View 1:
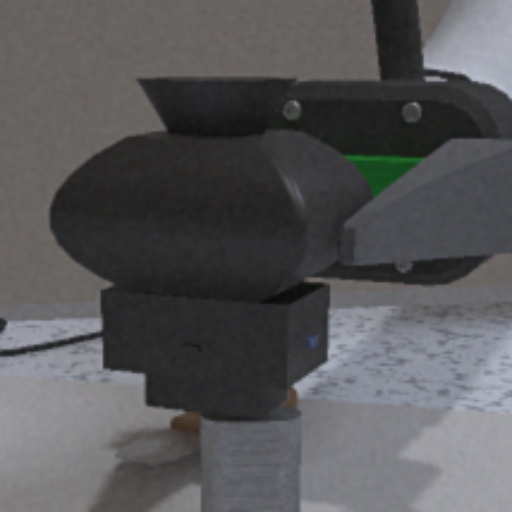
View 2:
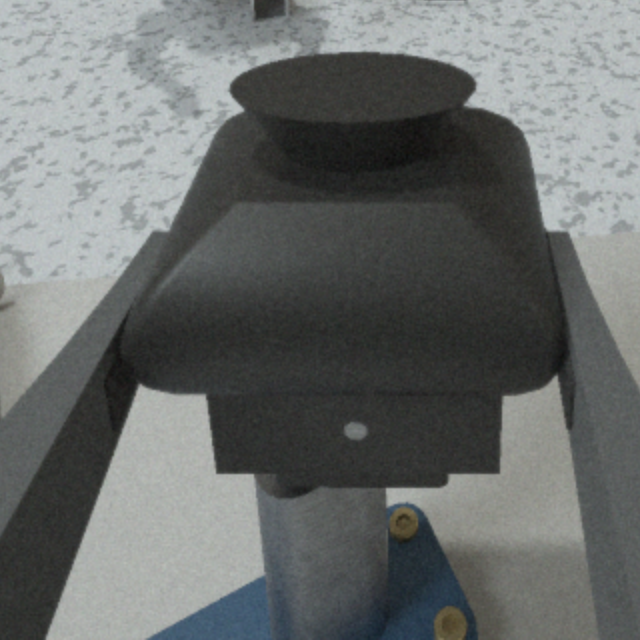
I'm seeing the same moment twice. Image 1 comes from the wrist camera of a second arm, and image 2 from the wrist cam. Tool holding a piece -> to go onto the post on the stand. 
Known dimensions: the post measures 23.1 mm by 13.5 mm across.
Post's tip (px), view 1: (251, 413)
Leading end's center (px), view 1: (216, 402)
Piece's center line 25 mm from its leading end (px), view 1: (216, 292)
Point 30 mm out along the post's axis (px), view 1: (251, 280)
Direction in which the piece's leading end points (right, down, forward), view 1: [0.01, 0.93, 0.38]
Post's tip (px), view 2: (320, 444)
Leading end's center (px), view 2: (367, 433)
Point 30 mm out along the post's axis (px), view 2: (311, 310)
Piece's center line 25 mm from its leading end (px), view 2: (362, 321)
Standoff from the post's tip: 1.8 mm
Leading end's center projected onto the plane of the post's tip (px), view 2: (367, 441)
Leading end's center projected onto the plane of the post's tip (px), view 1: (216, 410)

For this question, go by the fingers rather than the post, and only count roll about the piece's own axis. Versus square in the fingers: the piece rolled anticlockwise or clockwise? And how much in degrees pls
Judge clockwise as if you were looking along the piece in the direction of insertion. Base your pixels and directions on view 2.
0°

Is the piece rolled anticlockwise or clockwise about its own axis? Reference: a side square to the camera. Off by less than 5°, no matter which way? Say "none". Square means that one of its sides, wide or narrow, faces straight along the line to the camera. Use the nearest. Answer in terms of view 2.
Clockwise

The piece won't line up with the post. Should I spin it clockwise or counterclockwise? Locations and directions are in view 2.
Spin it 28° counterclockwise.

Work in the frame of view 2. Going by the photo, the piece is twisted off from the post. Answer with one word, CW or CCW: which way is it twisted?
CW

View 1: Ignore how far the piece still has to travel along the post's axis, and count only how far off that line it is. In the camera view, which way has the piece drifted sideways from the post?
To the left

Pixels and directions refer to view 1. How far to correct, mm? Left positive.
-7.8 mm
